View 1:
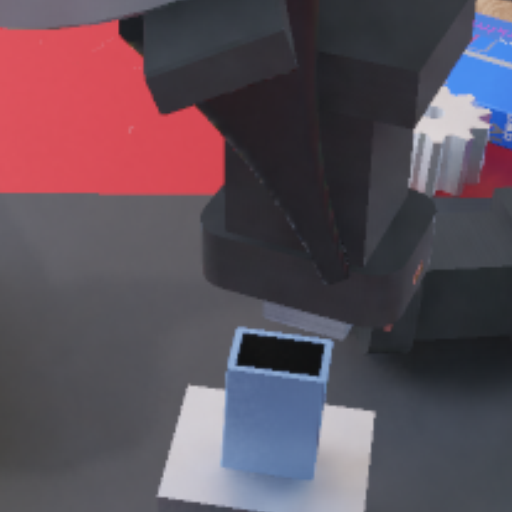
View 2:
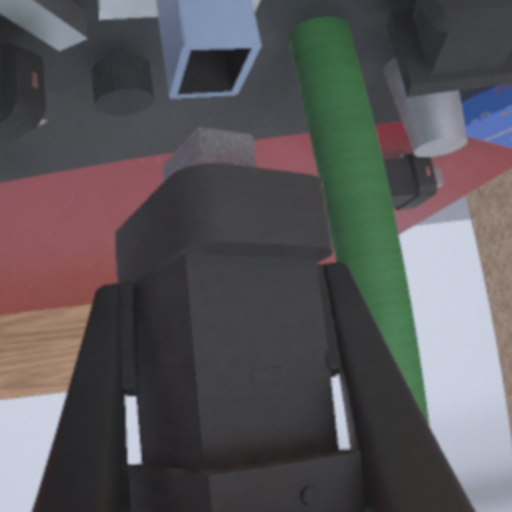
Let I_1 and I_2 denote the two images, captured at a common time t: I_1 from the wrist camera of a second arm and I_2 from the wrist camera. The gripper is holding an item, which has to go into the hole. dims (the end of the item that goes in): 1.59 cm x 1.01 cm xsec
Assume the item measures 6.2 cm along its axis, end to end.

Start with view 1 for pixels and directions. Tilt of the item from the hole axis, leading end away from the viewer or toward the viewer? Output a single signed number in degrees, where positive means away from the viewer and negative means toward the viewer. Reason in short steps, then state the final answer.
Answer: If it were straight, the item would be seen about 53° from end-on
It's seen about 49° from end-on
Its tail end leans 53 - 49 = 4° toward the viewer, so its leading end points away from the viewer
=> 4
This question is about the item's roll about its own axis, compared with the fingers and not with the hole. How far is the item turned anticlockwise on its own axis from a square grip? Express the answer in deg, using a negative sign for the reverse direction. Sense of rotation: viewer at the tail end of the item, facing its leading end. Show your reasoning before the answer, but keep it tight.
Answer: Across its leading end, its midline runs from [276, 303] to [352, 324]
Square in the fingers, that would run from [272, 315] to [354, 311]
So it's rolled about 28° clockwise
=> -28
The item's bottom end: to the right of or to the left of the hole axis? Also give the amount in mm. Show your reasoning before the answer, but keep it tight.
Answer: Leading end at [313, 313], hole at [280, 354]
Gap along the axis ≈ 12.3 mm
Pushed straight in, it lands at [307, 365]
Its miss has a component of 27.9 px to the right
Scale that way ≈ 5.23 px/mm
Offset = 27.9 / 5.23 = 5.3 mm
=> 5.3 mm right
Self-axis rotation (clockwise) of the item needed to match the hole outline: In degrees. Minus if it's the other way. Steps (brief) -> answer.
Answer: Across its leading end, its midline runs from [276, 303] to [352, 324]
Matched to the hole, that would run from [273, 310] to [354, 317]
So it's rolled about 16° clockwise
=> -16
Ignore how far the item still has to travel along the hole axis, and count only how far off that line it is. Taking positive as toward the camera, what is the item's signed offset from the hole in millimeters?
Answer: +2.4 mm
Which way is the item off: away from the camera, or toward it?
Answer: toward
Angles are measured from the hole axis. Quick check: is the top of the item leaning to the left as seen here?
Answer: Yes.
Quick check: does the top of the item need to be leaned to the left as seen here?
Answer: No.
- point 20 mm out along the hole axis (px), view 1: [289, 269]
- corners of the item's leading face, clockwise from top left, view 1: [286, 288], [361, 308], [342, 340], [265, 318]
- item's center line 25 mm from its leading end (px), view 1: [318, 202]
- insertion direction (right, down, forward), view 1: [-0.03, 0.76, 0.65]
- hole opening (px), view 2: [212, 72]
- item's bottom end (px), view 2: [205, 149]
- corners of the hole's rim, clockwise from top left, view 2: [190, 49], [252, 47], [231, 91], [177, 94]
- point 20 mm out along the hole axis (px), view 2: [230, 179]
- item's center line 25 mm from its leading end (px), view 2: [218, 289]
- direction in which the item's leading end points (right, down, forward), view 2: [-0.09, -0.96, 0.26]
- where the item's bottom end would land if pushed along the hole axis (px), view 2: [195, 87]
